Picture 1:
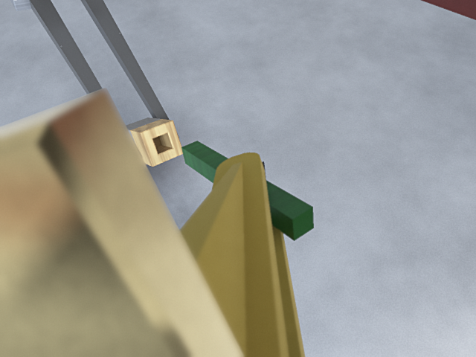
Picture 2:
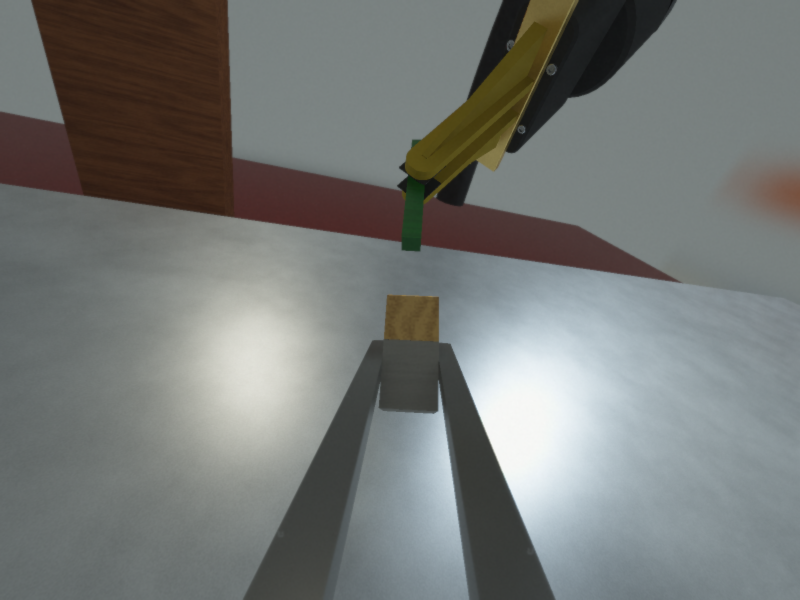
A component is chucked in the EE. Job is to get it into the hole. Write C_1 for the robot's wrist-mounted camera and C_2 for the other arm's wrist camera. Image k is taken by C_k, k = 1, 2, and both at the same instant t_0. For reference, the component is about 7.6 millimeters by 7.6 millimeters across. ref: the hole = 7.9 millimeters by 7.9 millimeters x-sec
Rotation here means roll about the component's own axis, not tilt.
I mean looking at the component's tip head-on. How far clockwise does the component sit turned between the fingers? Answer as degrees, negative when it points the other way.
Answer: -6
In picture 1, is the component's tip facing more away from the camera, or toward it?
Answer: Away
